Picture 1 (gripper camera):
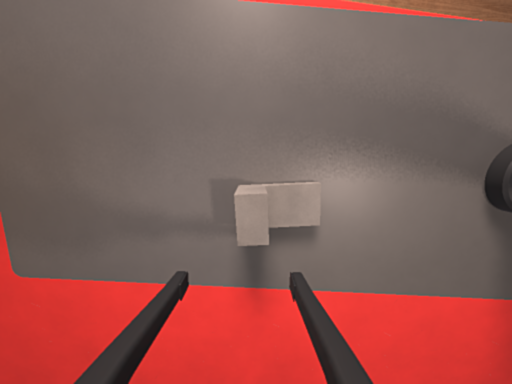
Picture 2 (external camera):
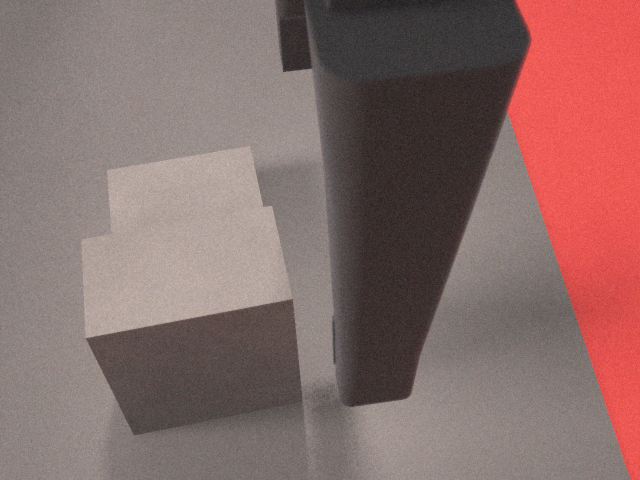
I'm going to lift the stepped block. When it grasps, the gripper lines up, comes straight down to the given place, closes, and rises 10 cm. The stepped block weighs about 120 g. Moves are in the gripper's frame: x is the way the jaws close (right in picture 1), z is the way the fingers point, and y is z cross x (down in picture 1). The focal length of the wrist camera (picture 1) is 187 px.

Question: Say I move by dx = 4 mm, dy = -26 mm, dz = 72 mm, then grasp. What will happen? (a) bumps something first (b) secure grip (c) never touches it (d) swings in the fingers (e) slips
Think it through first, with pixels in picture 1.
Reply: Open fingertips: (212, 218) and (282, 219)
Their height above the table: 18 mm
Way in: clear.
The fingers overlap it by 38 mm from their tips.
Width at the pads: 29 mm
Once gripped, the pads press on it head-on.
Weight: about 120 g
Center of mass: (266, 209), 20 mm horizontally from the middle of where it's gripped
The pads can hold that.
Answer: b
